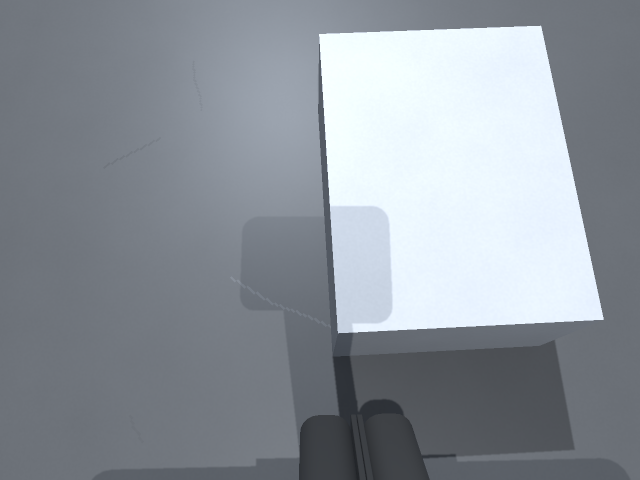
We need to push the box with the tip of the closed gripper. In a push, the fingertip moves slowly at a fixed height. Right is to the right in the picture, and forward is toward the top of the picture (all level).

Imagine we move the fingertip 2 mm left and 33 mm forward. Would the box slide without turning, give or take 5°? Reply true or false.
false
